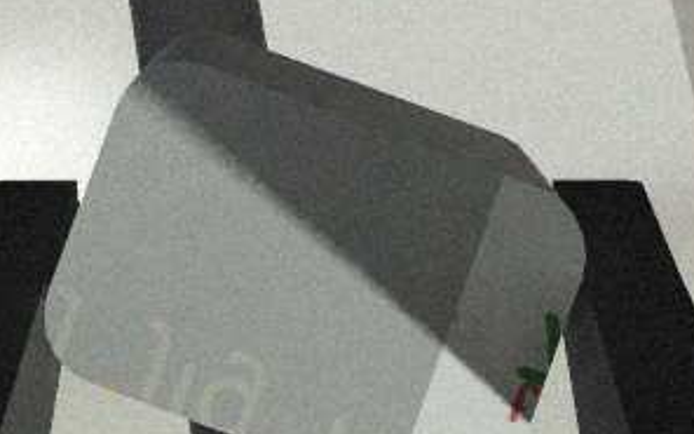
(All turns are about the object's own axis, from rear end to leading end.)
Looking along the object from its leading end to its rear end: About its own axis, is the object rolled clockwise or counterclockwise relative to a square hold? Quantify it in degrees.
Counterclockwise, 20 degrees
